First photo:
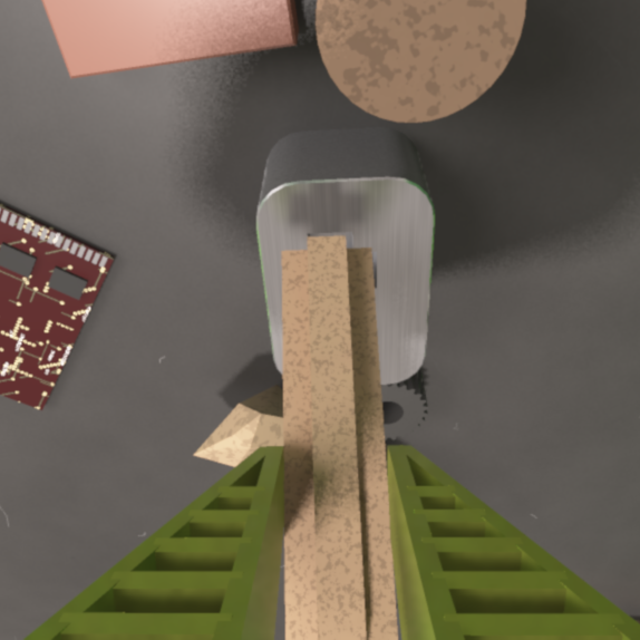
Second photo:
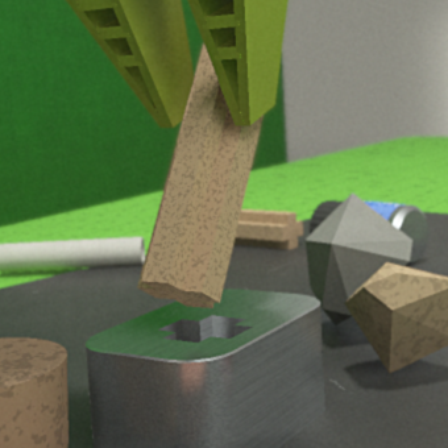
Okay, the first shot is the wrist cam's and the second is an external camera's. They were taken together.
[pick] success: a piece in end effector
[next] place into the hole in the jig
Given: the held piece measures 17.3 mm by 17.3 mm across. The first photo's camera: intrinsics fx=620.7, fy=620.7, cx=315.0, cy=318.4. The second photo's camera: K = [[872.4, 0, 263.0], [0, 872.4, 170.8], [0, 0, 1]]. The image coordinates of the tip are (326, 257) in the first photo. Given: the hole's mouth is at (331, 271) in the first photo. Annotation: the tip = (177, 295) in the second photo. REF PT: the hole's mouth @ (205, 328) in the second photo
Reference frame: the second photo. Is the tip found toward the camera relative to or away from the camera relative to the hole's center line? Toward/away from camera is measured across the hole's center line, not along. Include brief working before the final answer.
The second photo: tip at (177, 295), hole at (205, 328)
The first photo: tip at (326, 257), hole at (331, 271)
Let g be the gap along the axis, d the offset away from the second photo's camera, and s the offset to the right in the second photo
s ≈ -5.5 mm
In the second photo it looks 7.5 mm out along the axis: 0.96 g + 0.27 d = 7.5
In the first photo it looks -1.0 mm across the axis (right is positive): 0.61 d - 0.79 s = -1.0
Solving: g = 10.3 mm, d = -8.8 mm
Answer: toward
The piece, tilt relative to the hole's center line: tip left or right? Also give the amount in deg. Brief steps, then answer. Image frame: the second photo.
Tip at (177, 295)
30 mm back along its center line: (209, 168)
If it were straight, that would be at (168, 156)
The difference has a component of 40.7 px right
At about 4.57 px/mm, that's 40.7 / 4.57 = 8.9 mm
Its back end leans asin(8.9 / 30) = 17° that way, so its tip points left
Answer: 17 deg left
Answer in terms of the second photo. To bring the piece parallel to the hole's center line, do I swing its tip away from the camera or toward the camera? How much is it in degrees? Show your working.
If it were straight, the piece would be seen about 76° from end-on
It's seen about 102° from end-on
Its back end leans 102 - 76 = 26° away from the camera, so its tip points toward the camera
Answer: 26 deg away
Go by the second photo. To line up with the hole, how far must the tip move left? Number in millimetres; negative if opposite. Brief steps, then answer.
Tip at (177, 295), hole at (205, 328)
Gap along the axis ≈ 10.3 mm
Pushed straight in, it lands at (181, 341)
Its miss has a component of 24.9 px left
Scale that way ≈ 4.53 px/mm
Offset = 24.9 / 4.53 = 5.5 mm
Answer: -5.5
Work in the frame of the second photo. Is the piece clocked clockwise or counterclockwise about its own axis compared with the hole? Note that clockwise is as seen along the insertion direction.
clockwise
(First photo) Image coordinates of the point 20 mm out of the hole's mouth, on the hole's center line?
(332, 328)
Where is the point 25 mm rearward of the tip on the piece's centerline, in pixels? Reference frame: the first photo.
(331, 380)
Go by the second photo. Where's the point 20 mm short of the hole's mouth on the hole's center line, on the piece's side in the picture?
(199, 241)
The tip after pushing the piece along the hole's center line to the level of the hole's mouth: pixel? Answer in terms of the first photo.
(326, 231)
